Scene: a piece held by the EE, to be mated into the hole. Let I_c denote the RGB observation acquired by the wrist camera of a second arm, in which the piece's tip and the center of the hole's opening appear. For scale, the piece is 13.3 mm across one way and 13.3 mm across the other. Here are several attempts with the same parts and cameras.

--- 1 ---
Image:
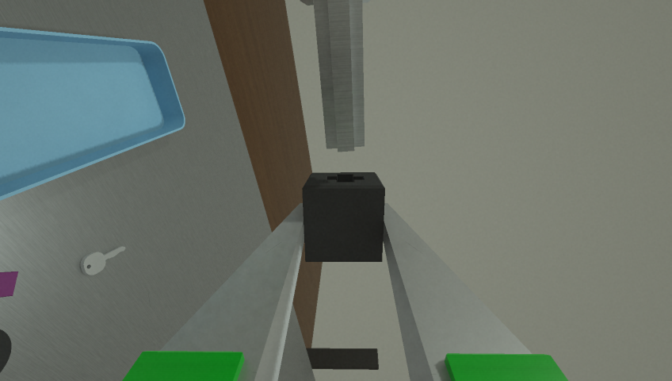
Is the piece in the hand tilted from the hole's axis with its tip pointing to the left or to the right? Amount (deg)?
Right, 2.9°
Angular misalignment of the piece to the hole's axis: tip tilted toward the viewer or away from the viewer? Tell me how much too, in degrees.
Away, 13.4°
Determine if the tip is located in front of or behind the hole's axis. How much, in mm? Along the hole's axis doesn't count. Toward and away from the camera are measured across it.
In front, 5.0 mm
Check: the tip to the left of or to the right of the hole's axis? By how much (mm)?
Right, 0.1 mm
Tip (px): [345, 145]
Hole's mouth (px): [345, 177]
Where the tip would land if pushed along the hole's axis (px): [345, 180]

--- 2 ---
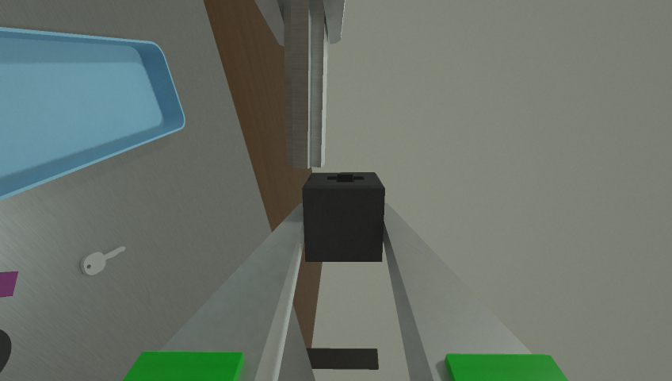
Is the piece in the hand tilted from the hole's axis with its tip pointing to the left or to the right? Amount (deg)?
Left, 2.7°
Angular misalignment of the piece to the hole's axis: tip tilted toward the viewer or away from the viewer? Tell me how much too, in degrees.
Away, 3.0°
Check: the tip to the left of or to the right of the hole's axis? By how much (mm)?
Left, 14.9 mm
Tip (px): [305, 164]
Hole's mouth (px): [345, 177]
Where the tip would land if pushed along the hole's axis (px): [306, 178]

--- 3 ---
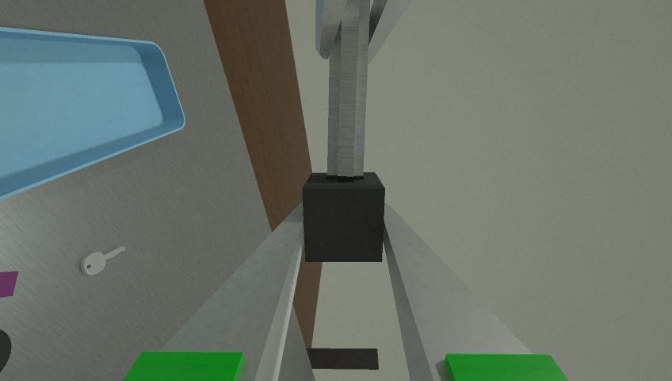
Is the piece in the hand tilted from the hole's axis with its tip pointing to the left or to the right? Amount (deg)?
Left, 1.7°
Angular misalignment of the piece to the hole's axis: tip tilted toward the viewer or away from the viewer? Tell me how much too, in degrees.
Toward, 6.7°
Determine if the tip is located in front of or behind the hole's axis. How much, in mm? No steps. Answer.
In front, 2.0 mm
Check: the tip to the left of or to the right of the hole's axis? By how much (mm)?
0.0 mm
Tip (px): [344, 174]
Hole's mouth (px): [345, 177]
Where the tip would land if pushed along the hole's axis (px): [344, 178]

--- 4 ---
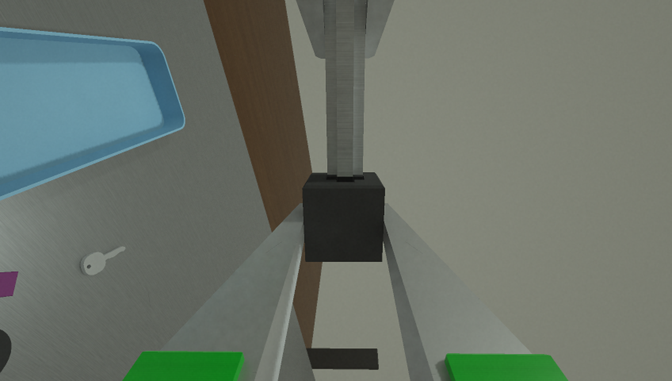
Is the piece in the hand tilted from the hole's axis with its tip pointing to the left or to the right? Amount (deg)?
0.0°
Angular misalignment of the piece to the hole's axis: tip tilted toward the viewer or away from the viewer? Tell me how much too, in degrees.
0.0°
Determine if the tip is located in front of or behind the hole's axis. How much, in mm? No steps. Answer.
0.0 mm
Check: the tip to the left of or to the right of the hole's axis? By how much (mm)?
0.0 mm
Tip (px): [345, 173]
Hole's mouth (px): [345, 177]
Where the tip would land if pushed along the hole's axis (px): [345, 177]

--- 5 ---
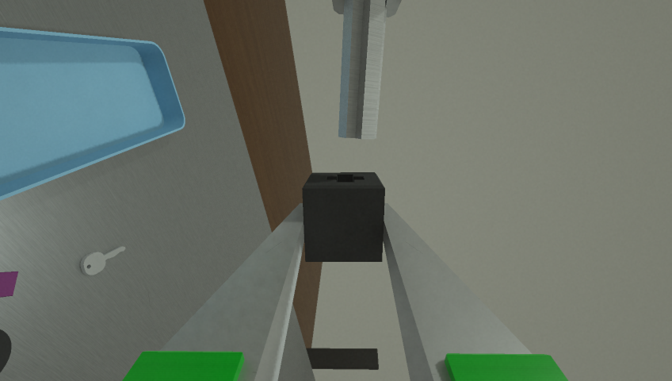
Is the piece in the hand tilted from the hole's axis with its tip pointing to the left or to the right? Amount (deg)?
Left, 3.0°
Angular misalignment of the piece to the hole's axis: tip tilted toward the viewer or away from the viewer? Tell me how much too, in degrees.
Away, 0.1°
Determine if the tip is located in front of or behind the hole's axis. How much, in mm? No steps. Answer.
Behind, 0.5 mm
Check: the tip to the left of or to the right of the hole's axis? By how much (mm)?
Right, 4.6 mm
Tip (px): [357, 137]
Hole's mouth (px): [345, 177]
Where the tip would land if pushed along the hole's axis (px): [356, 177]

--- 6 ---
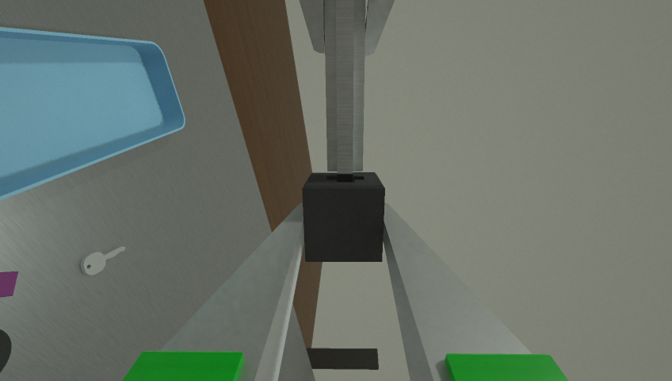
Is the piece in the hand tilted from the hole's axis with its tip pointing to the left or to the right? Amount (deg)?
Right, 0.1°
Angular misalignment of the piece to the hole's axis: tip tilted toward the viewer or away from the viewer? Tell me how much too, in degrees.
0.0°
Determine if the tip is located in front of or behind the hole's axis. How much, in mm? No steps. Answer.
0.0 mm
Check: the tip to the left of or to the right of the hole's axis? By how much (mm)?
0.0 mm
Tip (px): [345, 169]
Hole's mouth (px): [345, 177]
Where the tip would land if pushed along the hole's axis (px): [345, 177]

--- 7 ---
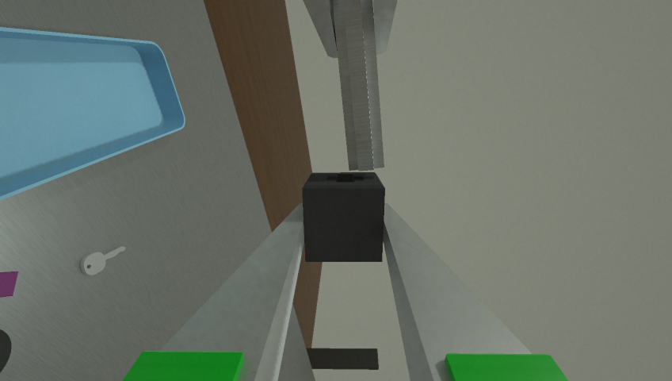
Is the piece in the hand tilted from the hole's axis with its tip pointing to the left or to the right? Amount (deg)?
Right, 5.9°
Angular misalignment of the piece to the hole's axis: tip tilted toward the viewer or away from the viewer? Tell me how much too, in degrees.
Toward, 2.8°
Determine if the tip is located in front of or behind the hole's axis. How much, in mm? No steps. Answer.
Behind, 1.4 mm
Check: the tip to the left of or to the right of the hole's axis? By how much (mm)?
Right, 8.4 mm
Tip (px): [366, 168]
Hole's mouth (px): [345, 177]
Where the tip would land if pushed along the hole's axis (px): [366, 177]

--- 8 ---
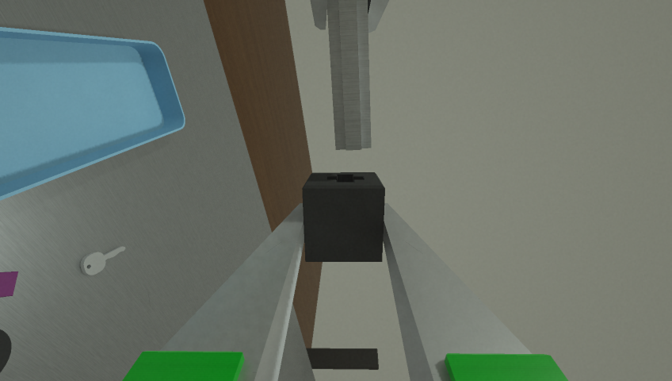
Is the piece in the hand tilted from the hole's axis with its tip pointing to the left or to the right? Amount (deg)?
Right, 3.0°
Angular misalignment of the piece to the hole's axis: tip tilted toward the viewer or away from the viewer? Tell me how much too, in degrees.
Toward, 0.2°
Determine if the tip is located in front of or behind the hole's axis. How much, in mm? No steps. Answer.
Behind, 1.8 mm
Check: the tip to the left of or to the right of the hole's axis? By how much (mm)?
Right, 3.1 mm
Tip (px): [353, 148]
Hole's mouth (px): [345, 177]
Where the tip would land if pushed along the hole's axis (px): [352, 176]
